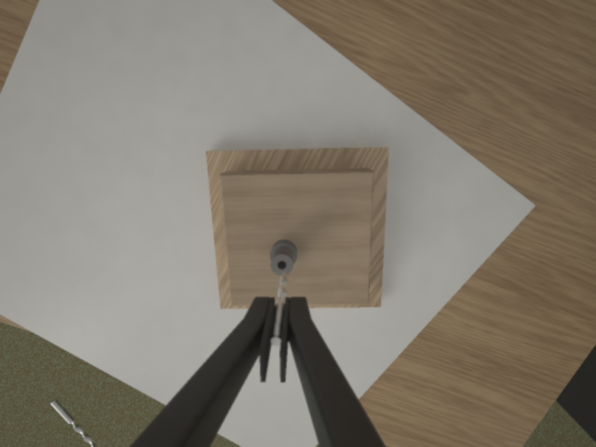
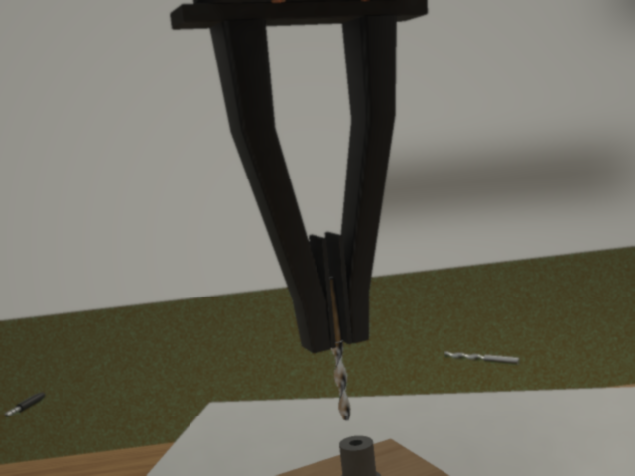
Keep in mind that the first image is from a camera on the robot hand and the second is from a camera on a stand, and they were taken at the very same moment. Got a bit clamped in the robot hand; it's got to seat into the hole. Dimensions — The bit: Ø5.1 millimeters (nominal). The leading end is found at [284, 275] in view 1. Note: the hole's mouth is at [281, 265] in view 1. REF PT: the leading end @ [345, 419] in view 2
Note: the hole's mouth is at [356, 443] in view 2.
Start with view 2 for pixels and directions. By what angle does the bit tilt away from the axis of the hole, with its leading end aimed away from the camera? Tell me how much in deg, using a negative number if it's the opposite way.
-3

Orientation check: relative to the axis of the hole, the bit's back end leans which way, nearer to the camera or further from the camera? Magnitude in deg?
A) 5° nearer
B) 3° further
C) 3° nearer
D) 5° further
B

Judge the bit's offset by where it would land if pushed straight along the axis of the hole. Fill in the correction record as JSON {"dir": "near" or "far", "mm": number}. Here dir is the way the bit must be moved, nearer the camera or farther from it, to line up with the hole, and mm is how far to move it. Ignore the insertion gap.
{"dir": "near", "mm": 1.4}

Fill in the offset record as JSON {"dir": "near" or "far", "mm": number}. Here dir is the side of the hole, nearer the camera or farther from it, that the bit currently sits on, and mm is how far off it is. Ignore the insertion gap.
{"dir": "far", "mm": 1.4}

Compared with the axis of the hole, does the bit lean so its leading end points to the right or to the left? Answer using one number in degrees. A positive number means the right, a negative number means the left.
1
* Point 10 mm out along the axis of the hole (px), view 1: [280, 271]
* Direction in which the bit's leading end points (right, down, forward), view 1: [0.02, -0.30, 0.95]
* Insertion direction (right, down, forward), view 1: [0.02, -0.26, 0.97]
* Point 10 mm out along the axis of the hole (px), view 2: [353, 419]
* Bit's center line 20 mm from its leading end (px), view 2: [340, 370]
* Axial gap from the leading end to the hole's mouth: 0.0098 m
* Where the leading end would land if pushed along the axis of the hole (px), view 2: [348, 442]
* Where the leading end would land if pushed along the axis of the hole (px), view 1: [285, 269]

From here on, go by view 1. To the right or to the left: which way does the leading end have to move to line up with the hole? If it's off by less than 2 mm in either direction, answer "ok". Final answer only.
Left

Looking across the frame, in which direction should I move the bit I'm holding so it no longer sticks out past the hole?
To the left.
